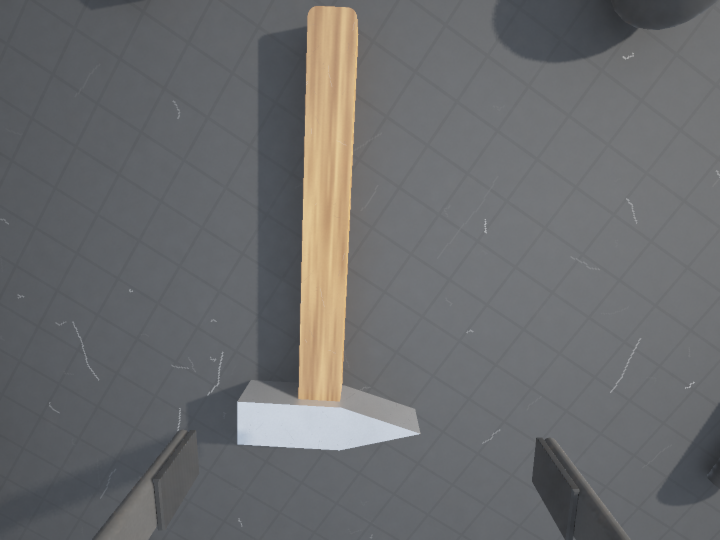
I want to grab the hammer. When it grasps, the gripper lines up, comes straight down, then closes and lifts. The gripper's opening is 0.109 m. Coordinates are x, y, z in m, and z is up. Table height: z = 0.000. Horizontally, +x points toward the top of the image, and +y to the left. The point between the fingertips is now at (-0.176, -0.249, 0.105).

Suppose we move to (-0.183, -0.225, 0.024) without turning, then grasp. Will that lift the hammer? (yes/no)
no

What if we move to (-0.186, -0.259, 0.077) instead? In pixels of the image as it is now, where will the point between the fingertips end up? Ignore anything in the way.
(390, 432)

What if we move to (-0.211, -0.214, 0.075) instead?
(283, 482)

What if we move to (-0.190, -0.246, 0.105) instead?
(357, 492)

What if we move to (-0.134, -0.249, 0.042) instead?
(366, 284)
